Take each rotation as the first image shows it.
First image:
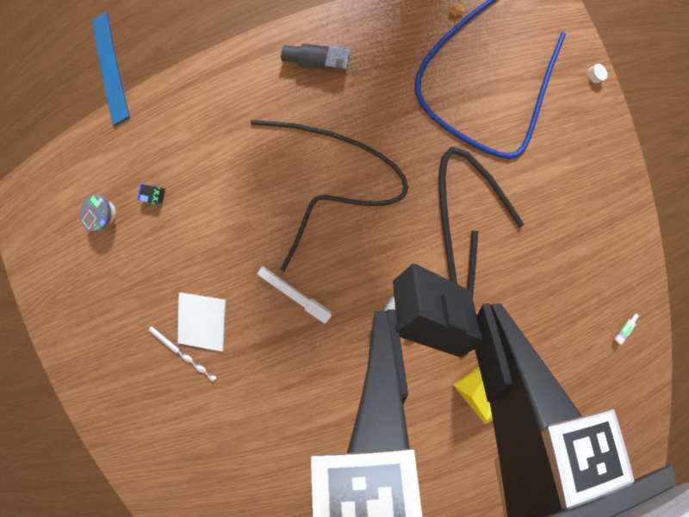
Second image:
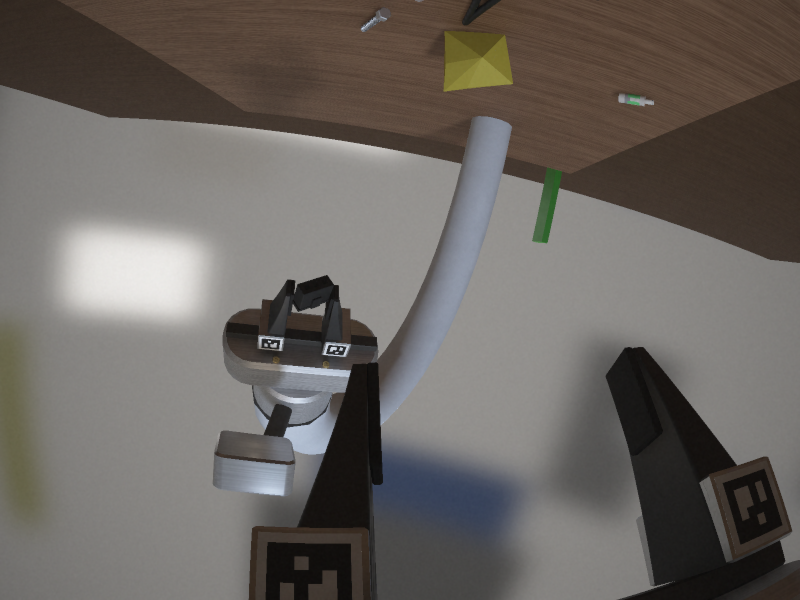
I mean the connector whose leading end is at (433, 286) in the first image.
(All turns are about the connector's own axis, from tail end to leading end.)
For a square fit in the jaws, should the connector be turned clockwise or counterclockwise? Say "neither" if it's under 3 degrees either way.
counterclockwise

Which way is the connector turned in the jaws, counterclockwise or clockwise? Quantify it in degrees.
clockwise, 32 degrees
